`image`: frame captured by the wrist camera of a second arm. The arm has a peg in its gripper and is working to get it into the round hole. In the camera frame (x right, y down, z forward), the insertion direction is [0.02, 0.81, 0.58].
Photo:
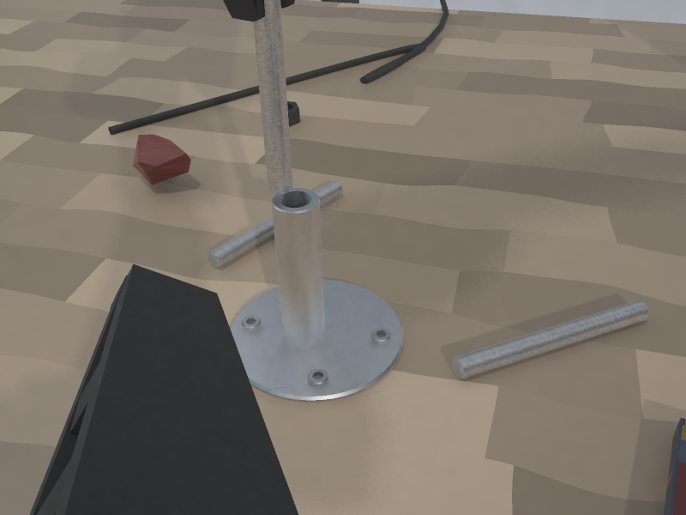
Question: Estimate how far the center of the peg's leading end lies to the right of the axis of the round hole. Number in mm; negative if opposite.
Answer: -4.2
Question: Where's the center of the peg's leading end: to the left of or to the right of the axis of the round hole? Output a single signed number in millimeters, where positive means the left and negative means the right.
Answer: +4.2
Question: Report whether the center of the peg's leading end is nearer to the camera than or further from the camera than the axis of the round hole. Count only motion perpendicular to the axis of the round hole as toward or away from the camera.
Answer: further
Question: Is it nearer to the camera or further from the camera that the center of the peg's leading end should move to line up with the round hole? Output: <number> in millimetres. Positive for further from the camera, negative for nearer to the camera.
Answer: -3.1
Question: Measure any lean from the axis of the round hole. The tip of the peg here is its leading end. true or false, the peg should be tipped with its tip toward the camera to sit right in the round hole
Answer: true
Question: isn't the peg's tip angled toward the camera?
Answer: no
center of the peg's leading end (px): (280,188)
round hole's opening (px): (295,199)
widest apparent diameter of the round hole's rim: 32 px
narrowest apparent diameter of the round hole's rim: 17 px
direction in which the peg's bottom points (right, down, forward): [0.01, 0.79, 0.62]
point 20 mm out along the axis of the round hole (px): (291,137)
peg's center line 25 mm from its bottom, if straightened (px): (274,109)
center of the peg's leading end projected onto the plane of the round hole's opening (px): (281,194)
